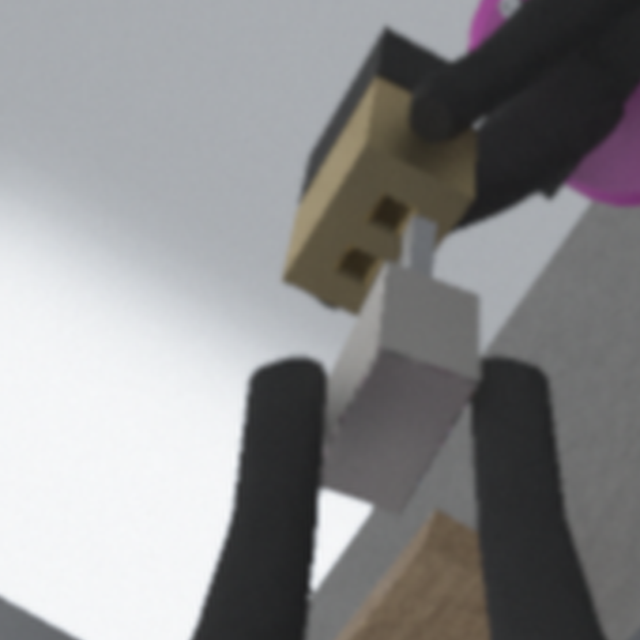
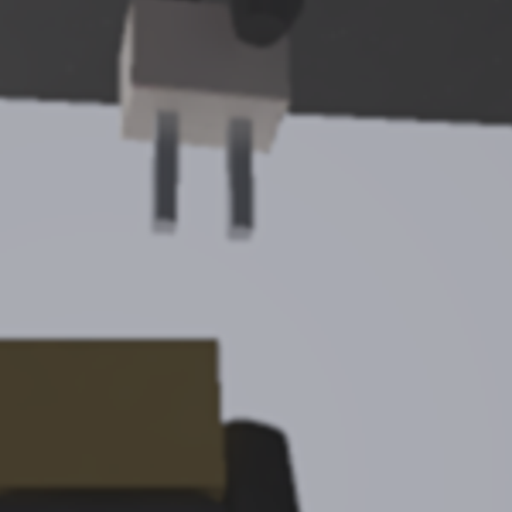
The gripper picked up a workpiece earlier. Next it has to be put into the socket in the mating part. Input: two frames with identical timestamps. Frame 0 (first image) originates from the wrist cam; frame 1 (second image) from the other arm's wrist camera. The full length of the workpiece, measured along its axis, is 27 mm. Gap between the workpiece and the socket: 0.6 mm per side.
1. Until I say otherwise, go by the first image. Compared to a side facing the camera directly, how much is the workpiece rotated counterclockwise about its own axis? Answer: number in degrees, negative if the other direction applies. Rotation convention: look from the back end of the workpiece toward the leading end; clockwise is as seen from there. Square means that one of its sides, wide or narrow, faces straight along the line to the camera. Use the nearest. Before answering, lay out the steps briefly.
Across its leading end, its midline runs from [392, 255] to [415, 264]
Square to the camera, that would run from [392, 259] to [416, 260]
So it's rolled about 19° clockwise
=> -19
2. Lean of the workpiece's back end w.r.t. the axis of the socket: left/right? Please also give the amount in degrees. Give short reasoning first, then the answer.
Leading end at [404, 260]
20 mm back along its center line: [393, 387]
If it were straight, that would be at [389, 391]
The difference has a component of 2.9 px right
At about 11.33 px/mm, that's 2.9 / 11.33 = 0.3 mm
Its back end leans asin(0.3 / 20) = 1° that way, so its leading end points left
=> Right, 1 degree
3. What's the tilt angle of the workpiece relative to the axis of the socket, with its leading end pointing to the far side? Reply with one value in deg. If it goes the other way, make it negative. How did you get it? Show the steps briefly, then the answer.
Leading end at [404, 260]
20 mm back along its center line: [393, 387]
If it were straight, that would be at [389, 391]
The difference has a component of 4.5 px to the near side
At about 8.51 px/mm, that's 4.5 / 8.51 = 0.5 mm
Its back end leans asin(0.5 / 20) = 1° that way, so its leading end points to the far side
=> 1
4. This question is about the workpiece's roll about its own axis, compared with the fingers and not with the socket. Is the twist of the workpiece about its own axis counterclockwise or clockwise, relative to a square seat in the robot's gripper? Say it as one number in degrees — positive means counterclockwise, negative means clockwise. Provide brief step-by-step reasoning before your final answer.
Across its leading end, its midline runs from [392, 255] to [415, 264]
Square in the fingers, that would run from [392, 259] to [416, 260]
So it's rolled about 23° clockwise
=> -23
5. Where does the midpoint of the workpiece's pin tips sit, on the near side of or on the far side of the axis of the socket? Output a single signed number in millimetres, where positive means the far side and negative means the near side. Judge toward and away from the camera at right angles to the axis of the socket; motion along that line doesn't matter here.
-9.9
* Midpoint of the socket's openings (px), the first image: [374, 241]
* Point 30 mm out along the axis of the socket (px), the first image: [349, 417]
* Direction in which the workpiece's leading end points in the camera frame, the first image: [0.06, -0.65, 0.76]
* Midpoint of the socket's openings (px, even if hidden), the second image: [102, 371]
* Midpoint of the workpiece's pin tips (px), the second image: [202, 230]
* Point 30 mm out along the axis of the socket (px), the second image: [102, 122]
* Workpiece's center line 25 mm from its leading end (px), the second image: [202, 41]
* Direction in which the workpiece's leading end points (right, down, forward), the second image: [-0.03, 0.93, -0.38]
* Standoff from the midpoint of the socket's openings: 16.7 mm
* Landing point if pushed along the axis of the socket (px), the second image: [208, 374]
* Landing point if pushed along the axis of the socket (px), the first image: [413, 170]
